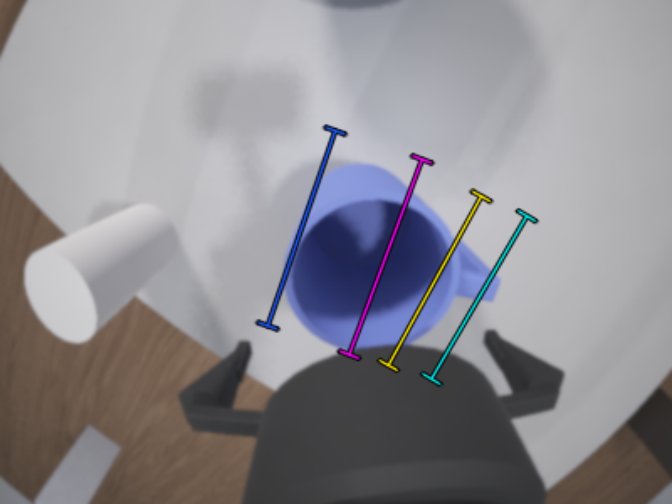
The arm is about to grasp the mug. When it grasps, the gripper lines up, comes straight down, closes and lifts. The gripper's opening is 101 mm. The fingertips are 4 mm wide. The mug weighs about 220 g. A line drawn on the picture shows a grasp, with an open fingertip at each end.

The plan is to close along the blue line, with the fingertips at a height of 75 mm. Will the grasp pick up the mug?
No.
